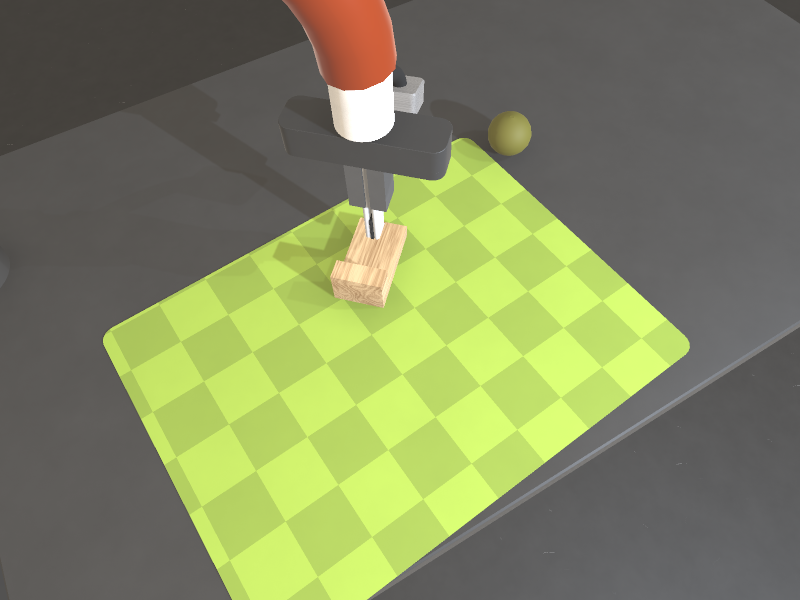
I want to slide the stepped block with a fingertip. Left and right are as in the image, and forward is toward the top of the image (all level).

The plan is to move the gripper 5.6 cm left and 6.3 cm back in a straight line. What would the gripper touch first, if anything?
The stepped block
